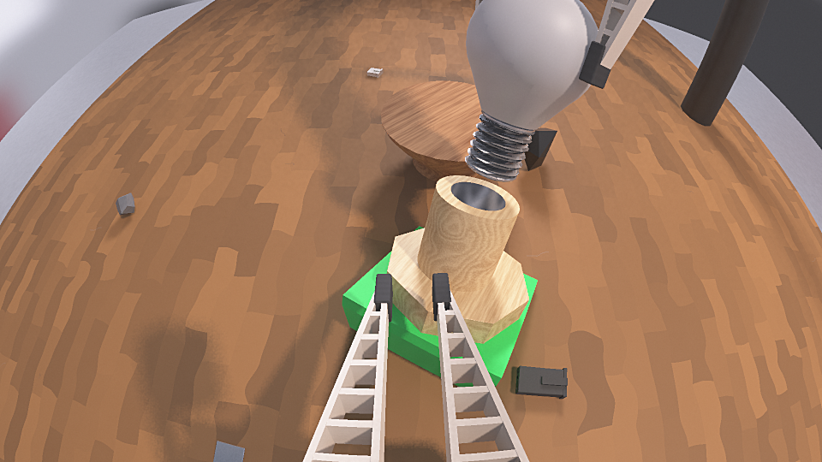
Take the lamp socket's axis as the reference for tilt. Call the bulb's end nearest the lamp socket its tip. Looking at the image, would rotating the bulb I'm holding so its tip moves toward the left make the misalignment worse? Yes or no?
Yes

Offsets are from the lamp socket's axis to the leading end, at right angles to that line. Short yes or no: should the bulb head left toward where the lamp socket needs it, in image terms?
Yes

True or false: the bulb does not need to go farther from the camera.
True

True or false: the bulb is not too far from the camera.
False

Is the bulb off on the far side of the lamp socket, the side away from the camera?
Yes
